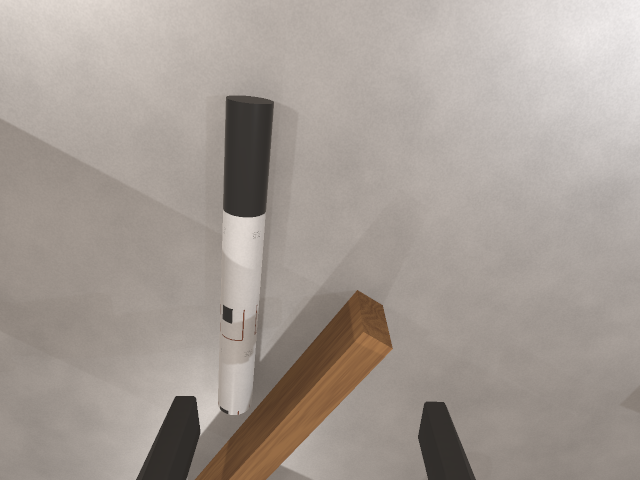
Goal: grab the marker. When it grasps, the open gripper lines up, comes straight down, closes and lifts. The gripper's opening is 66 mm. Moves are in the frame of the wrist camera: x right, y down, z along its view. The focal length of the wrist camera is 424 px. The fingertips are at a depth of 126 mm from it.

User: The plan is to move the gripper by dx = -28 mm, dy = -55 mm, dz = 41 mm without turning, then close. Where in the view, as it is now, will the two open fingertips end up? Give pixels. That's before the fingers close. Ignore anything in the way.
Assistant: (156, 231) and (324, 236)

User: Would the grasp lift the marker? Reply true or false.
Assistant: true
